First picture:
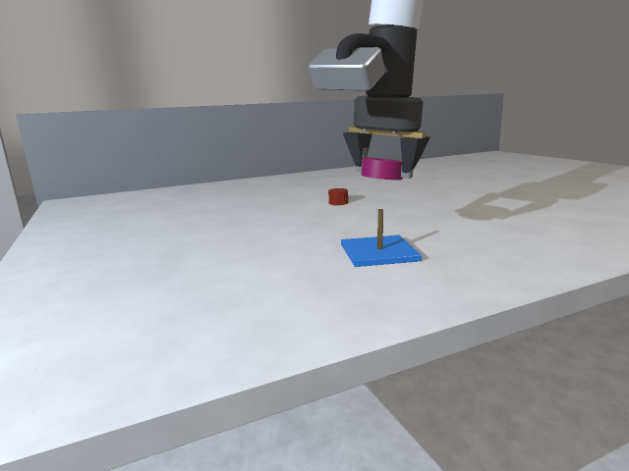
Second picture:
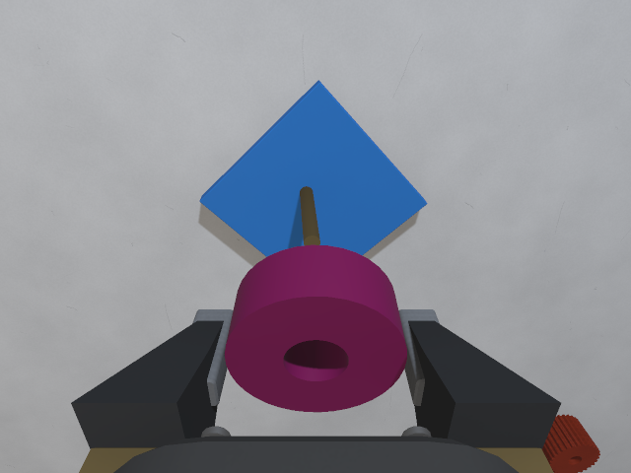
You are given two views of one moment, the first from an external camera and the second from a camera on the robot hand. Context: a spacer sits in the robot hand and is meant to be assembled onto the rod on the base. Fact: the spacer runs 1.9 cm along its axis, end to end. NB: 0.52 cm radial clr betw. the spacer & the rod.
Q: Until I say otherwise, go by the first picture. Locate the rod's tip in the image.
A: (380, 209)

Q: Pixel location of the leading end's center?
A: (381, 177)

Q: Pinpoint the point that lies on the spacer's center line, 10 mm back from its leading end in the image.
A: (382, 167)

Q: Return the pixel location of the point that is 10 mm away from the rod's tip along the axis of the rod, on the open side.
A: (380, 201)

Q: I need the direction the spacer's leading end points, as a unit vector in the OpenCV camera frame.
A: [-0.09, 0.97, 0.24]

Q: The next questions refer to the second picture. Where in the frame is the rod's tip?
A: (312, 242)

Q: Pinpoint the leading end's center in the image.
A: (315, 307)

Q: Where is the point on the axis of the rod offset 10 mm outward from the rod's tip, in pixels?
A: (313, 257)

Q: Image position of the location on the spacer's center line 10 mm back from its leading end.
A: (315, 334)

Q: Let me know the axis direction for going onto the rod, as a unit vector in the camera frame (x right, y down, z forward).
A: [-0.06, -0.48, 0.87]

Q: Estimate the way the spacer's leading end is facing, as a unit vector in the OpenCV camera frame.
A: [0.00, -0.59, 0.81]

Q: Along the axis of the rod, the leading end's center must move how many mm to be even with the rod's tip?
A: 37.4 mm

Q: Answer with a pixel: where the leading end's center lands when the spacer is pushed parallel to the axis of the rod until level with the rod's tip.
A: (309, 243)

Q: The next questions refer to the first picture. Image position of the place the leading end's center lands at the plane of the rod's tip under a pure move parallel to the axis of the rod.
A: (381, 209)

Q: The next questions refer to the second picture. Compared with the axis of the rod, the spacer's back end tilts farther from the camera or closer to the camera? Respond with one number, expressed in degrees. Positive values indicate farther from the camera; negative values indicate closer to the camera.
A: 7

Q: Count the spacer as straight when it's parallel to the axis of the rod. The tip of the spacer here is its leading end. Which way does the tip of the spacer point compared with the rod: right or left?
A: Right

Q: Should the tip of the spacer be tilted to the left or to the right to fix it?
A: The tip should be tilted to the left.
